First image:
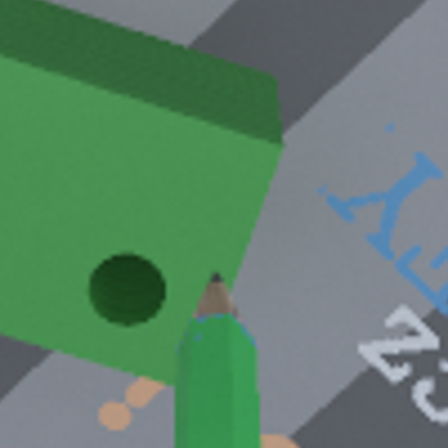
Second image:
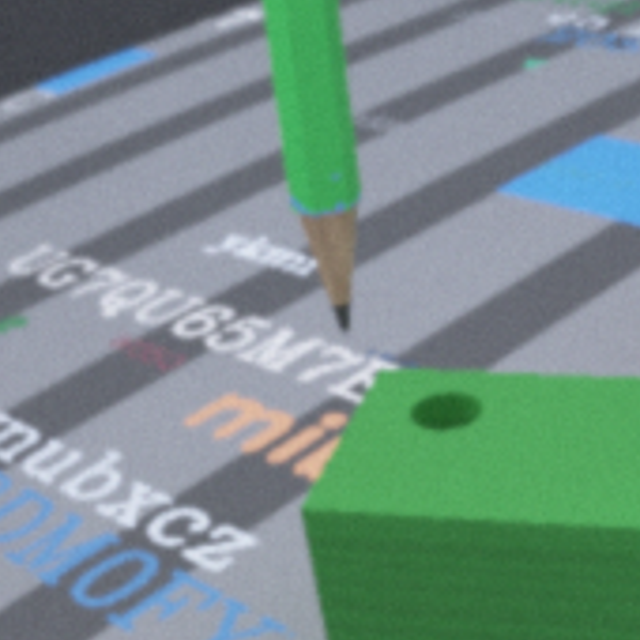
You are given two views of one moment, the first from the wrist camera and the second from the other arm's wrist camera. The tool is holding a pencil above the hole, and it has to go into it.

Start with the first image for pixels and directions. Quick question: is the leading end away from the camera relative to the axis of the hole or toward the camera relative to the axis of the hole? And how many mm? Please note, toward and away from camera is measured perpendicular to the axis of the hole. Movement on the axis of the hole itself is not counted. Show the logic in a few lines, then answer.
The first image: leading end at (215, 274), hole at (127, 290)
The second image: leading end at (345, 332), hole at (446, 411)
Let g be the gap along the axis, d the offset away from the first image's camera, and s the offset to the right in the first image
s ≈ 10.7 mm
In the first image it looks -3.1 mm out along the axis: 0.39 g + 0.92 d - 0.06 s = -3.1
In the second image it looks 11.1 mm out along the axis: 0.86 g + 0.5 d + 0.03 s = 11.1
Solving: g = 18.7 mm, d = -10.6 mm
Answer: toward, 10.6 mm

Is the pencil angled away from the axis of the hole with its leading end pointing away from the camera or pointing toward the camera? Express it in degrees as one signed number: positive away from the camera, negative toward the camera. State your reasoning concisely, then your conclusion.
Leading end at (215, 274)
30 mm back along its center line: (216, 411)
If it were straight, that would be at (215, 386)
The difference has a component of 25.1 px away from the camera
At about 9.03 px/mm, that's 25.1 / 9.03 = 2.8 mm
Its rear end leans asin(2.8 / 30) = 5° that way, so its leading end points toward the camera
Answer: -5
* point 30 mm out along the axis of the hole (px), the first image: (113, 393)
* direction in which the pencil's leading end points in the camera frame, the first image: [-0.01, -0.39, 0.92]
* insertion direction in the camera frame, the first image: [0.00, -0.30, 0.95]
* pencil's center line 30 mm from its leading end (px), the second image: (312, 96)
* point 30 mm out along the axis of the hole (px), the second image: (423, 206)
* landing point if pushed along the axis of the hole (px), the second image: (365, 459)
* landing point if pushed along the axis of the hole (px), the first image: (216, 219)
